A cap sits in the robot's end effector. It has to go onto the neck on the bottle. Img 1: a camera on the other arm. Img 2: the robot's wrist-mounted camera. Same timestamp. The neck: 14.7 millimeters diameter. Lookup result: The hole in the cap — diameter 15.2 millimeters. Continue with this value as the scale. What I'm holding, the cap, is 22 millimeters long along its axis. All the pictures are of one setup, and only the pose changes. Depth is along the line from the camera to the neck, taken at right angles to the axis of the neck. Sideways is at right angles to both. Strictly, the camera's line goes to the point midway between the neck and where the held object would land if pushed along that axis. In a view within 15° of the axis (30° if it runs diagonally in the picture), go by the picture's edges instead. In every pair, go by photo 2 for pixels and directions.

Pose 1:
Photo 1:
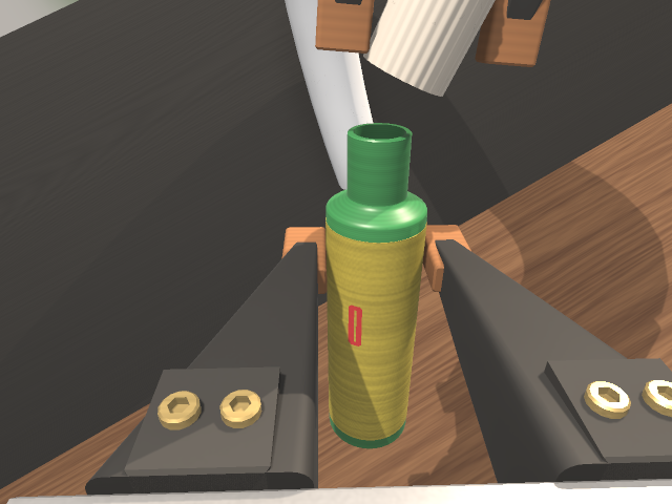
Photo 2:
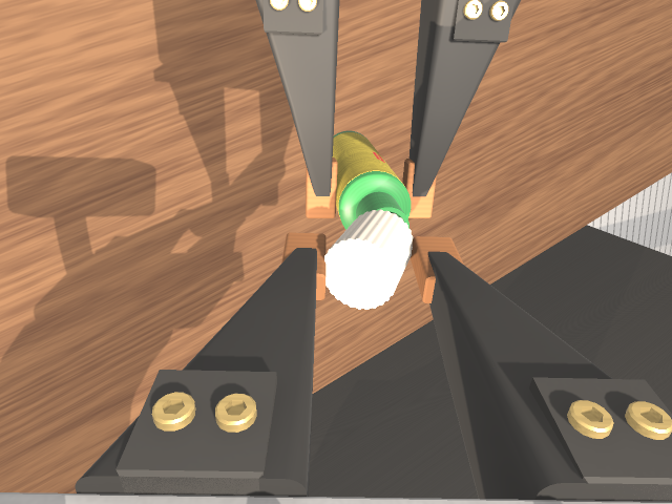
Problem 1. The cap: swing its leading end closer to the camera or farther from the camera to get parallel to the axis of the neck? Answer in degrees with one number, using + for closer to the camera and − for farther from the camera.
13
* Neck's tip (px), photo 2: [386, 229]
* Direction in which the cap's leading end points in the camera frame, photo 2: [0.32, -0.37, 0.87]

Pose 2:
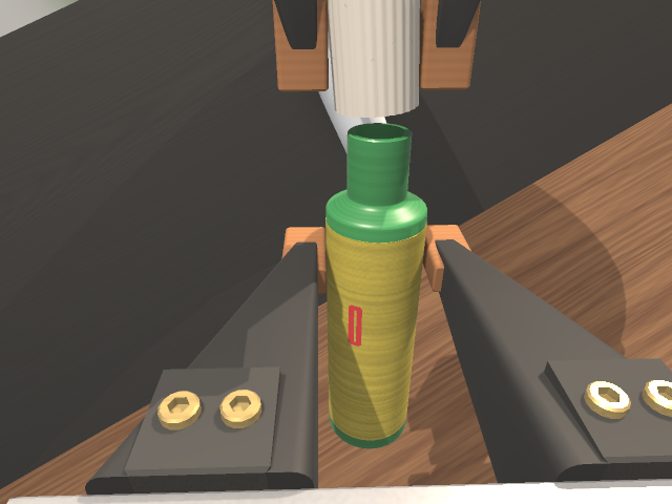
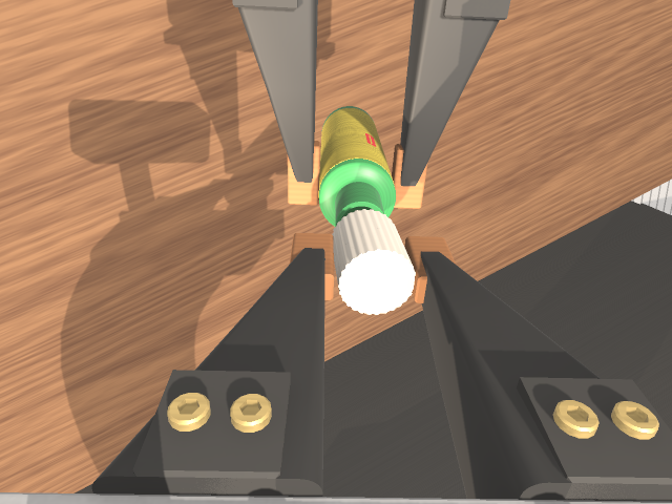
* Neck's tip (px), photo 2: [360, 225]
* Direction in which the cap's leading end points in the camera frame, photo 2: [-0.09, -0.49, 0.87]
